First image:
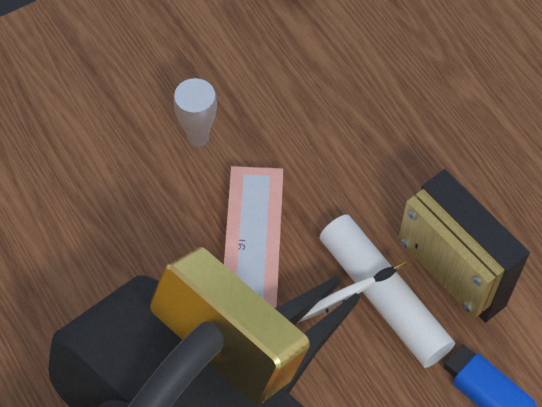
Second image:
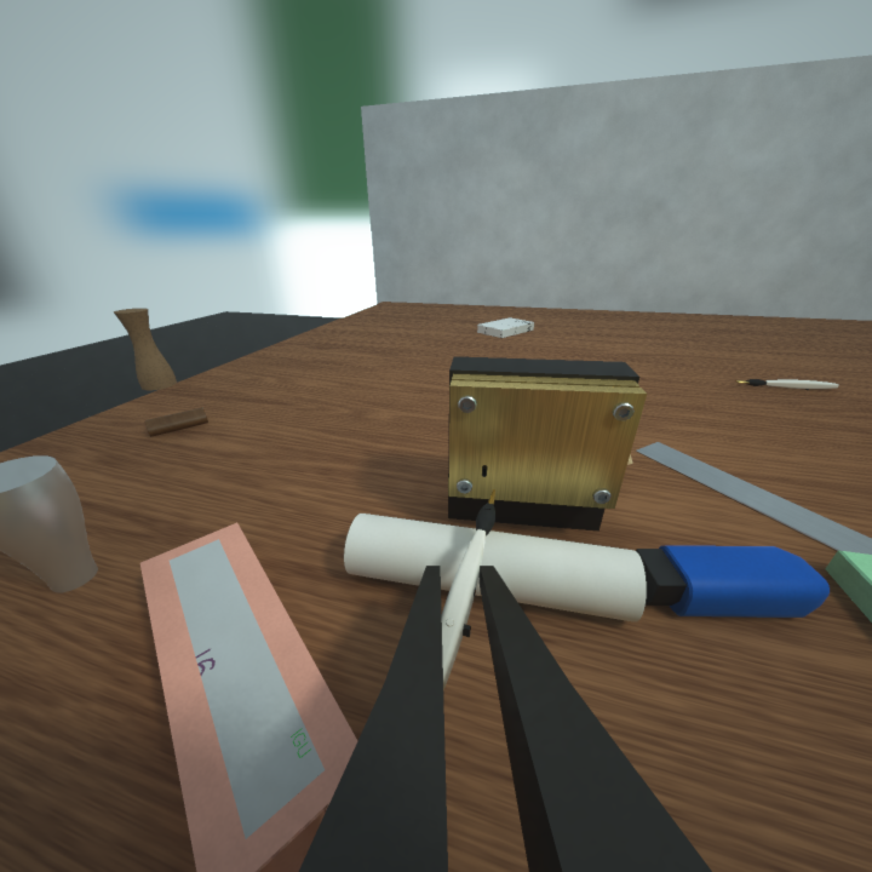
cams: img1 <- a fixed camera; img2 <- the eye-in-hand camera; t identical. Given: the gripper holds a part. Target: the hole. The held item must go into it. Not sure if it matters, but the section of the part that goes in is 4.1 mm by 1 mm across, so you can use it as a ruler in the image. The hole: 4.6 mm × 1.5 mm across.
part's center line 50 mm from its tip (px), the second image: (448, 636)

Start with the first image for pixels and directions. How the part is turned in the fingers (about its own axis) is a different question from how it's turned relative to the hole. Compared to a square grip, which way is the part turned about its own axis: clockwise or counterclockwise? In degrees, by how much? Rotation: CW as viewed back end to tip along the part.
Can't tell exactly from this view: probably between 12° clockwise and 16° counterclockwise. I'd look again from closer, or from another side.
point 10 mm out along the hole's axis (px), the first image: (401, 257)
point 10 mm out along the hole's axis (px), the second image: (483, 488)
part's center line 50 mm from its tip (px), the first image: (319, 307)
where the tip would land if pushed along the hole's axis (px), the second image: (493, 476)
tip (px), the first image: (406, 263)

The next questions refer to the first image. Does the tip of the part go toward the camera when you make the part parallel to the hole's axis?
no

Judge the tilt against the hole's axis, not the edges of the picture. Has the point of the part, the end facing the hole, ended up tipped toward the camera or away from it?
Toward the camera

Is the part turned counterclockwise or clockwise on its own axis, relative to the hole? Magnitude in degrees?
Unclear from this view: somewhere between 8° clockwise and 20° counterclockwise. I'd look again from closer, or from another side.

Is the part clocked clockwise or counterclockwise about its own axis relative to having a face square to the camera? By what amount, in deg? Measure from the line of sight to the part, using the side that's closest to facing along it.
Unclear from this view: probably between 13° counterclockwise and 70° counterclockwise. I'd look again from closer, or from another side.

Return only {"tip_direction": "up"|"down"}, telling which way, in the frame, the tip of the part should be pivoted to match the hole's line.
{"tip_direction": "up"}

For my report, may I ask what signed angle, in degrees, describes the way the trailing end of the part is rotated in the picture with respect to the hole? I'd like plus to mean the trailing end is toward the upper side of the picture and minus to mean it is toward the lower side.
+10°
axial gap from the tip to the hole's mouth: 9.6 mm
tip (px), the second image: (493, 494)
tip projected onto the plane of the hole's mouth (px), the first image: (420, 252)
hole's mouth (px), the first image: (416, 246)
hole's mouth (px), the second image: (484, 471)

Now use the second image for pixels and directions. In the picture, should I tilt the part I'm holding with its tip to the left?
Yes

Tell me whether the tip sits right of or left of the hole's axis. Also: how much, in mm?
right, 3.1 mm
